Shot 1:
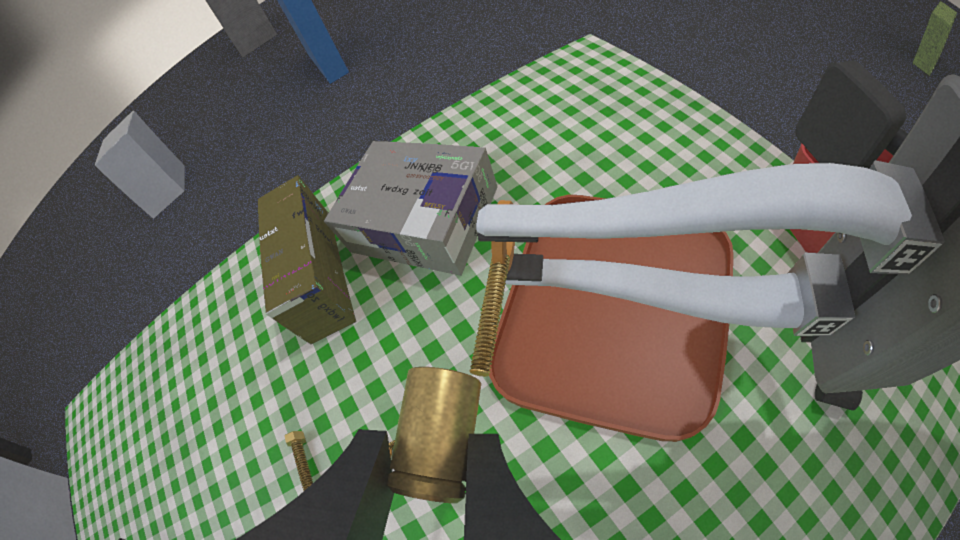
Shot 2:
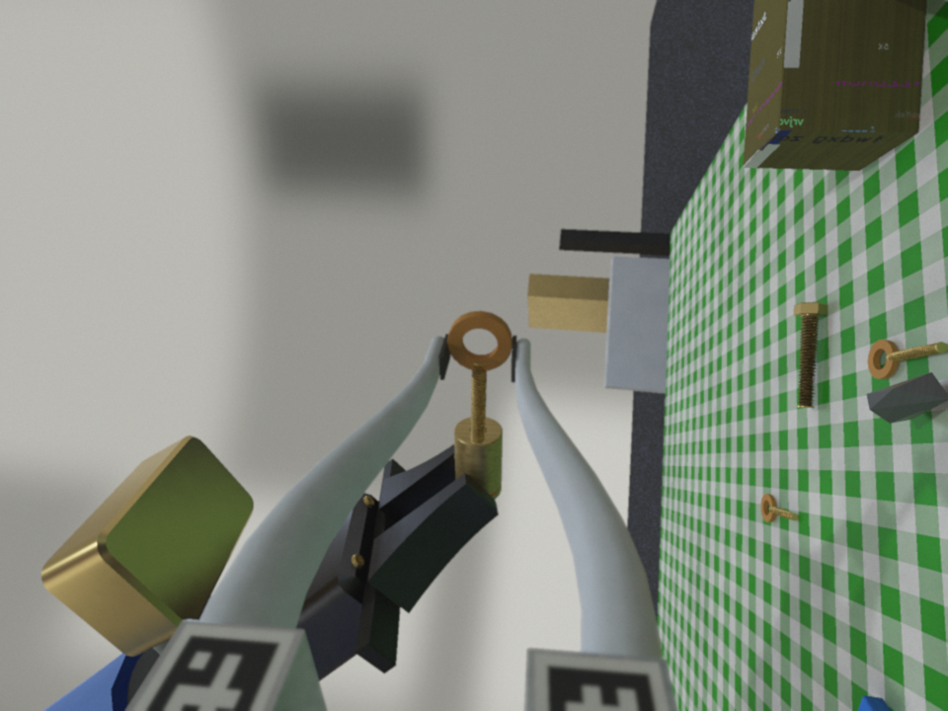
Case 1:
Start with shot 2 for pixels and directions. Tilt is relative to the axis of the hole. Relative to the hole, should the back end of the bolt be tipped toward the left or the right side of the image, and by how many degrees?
Toward the left side, 1.5 degrees
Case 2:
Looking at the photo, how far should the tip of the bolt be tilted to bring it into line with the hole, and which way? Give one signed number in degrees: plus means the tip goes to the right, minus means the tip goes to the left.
1.5°
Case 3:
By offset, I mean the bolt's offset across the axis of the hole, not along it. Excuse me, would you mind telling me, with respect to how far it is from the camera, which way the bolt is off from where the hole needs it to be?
Too near the camera
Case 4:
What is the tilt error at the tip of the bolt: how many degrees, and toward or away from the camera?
2.2° away from the camera
